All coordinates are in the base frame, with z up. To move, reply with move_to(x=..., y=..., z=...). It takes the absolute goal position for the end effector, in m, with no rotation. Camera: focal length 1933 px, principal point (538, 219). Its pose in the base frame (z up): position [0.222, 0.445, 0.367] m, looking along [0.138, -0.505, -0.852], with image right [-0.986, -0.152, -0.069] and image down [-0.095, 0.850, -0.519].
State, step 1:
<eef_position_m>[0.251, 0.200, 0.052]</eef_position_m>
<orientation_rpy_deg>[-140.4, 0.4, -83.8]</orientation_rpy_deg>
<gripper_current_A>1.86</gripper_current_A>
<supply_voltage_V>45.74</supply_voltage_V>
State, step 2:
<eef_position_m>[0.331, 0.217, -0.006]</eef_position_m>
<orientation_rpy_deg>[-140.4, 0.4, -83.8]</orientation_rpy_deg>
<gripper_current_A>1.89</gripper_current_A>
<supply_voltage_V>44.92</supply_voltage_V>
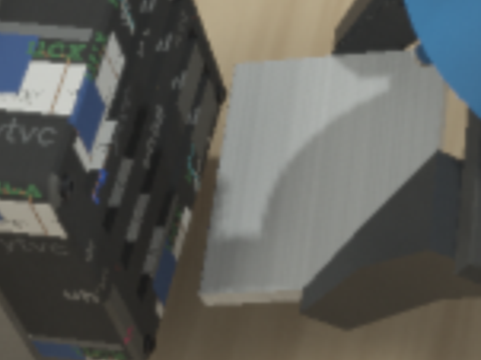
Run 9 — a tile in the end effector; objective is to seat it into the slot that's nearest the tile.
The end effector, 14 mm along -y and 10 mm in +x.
move_to(x=0.341, y=0.203, z=-0.006)

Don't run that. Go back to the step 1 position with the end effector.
move_to(x=0.251, y=0.200, z=0.052)
